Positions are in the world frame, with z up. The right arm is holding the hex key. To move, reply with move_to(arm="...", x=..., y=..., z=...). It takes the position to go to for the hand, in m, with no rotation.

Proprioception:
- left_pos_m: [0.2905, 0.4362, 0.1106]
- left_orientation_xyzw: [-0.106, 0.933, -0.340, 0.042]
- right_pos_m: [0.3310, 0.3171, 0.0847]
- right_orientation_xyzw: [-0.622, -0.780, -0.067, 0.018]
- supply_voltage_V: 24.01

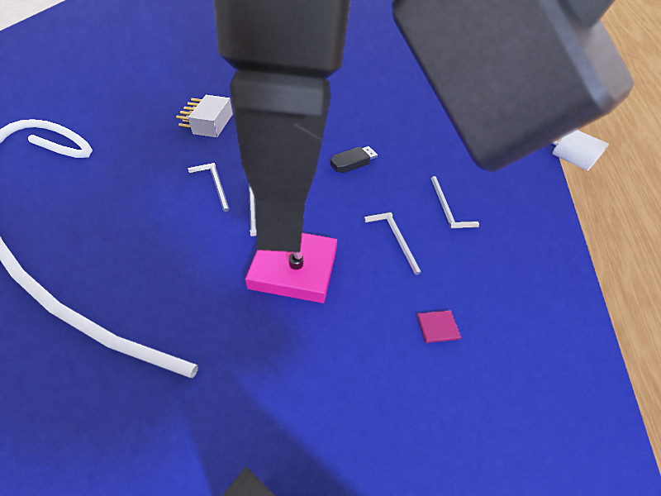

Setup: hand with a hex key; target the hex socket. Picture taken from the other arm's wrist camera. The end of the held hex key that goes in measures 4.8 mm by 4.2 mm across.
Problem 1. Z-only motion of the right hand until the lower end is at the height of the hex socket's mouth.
move_to(arm="right", x=0.3310, y=0.3171, z=0.0827)
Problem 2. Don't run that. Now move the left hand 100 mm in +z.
move_to(arm="left", x=0.2905, y=0.4362, z=0.2106)
